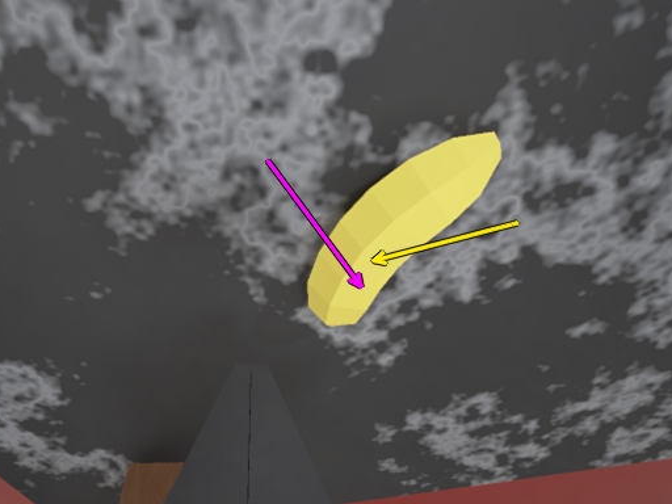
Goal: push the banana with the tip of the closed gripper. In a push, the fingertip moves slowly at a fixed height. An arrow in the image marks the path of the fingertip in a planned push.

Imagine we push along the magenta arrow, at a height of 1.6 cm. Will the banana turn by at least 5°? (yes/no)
yes
